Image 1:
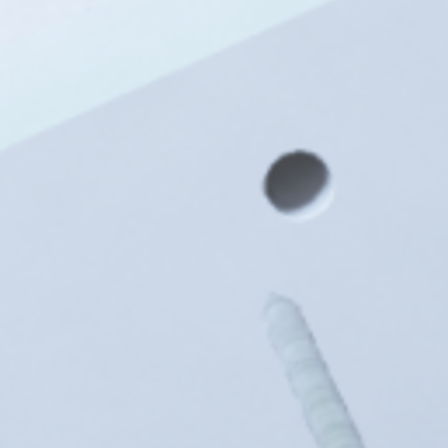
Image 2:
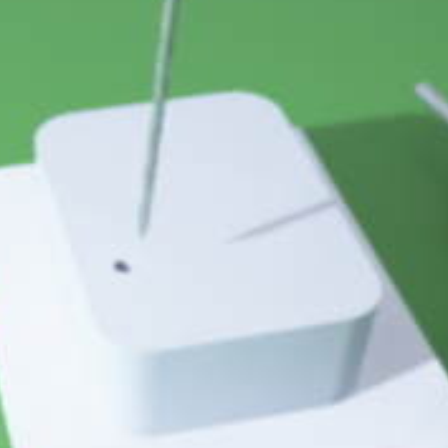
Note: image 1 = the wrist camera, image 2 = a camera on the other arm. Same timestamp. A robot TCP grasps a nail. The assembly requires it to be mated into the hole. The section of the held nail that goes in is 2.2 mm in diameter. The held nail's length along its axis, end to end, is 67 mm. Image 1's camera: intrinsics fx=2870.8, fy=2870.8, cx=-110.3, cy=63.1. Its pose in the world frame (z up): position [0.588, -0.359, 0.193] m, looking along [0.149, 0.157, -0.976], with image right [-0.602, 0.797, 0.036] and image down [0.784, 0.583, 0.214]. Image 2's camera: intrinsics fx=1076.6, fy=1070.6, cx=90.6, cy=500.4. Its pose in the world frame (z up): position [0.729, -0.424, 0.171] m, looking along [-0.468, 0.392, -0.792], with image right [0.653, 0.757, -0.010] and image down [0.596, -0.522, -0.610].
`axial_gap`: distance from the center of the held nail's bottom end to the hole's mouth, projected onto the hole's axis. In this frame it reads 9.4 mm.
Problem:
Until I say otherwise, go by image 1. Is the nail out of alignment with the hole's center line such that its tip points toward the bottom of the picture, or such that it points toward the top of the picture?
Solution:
up
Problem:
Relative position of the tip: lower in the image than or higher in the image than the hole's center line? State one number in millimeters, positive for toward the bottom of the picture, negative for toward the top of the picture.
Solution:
3.9
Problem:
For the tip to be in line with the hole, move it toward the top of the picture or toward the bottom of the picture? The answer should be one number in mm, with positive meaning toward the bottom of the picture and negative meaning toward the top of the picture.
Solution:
-3.9
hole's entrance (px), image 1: x=298, y=185
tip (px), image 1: x=271, y=294
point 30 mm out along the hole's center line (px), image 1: x=405, y=339
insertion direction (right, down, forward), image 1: [-0.04, -0.21, 0.98]
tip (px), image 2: x=141, y=240
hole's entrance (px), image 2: x=123, y=265
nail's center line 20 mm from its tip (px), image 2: x=152, y=150
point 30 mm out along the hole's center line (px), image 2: x=126, y=134
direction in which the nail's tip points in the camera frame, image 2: [-0.07, 0.60, 0.80]
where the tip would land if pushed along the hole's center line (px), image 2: x=140, y=278
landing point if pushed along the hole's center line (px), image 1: x=245, y=248
